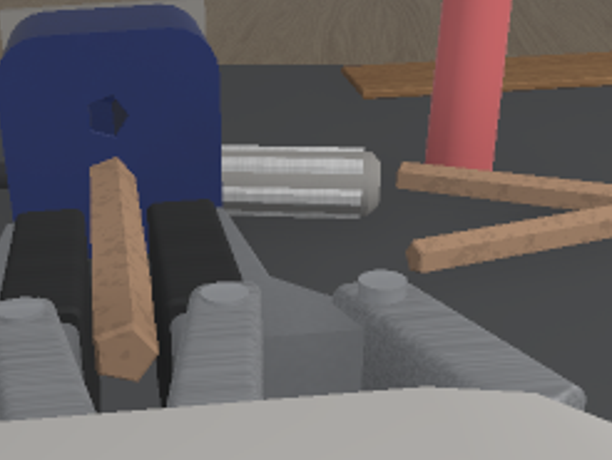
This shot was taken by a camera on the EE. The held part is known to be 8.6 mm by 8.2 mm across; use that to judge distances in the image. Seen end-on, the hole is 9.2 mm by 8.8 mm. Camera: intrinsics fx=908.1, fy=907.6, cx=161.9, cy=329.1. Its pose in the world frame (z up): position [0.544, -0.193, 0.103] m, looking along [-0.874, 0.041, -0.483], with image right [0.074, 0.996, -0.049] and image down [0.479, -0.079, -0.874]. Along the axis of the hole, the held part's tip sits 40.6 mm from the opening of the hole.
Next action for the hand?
It's lined up and straight, so slide it straight in.
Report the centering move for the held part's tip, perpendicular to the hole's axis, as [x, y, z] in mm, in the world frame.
[0.0, 0.1, 0.2]
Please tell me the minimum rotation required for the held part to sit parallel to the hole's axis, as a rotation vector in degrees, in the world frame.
[0, 0, 0]
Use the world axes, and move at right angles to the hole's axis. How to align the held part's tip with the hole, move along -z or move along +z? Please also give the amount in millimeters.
+z, 0.2 mm
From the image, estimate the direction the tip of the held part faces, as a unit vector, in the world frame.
[-1.00, 0.00, 0.00]
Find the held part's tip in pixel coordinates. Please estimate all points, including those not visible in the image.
(110, 178)
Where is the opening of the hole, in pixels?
(106, 117)
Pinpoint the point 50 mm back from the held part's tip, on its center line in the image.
(120, 299)
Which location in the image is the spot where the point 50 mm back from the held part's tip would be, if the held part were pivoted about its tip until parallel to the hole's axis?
(119, 299)
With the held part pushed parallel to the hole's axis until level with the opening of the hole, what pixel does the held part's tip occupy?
(106, 118)
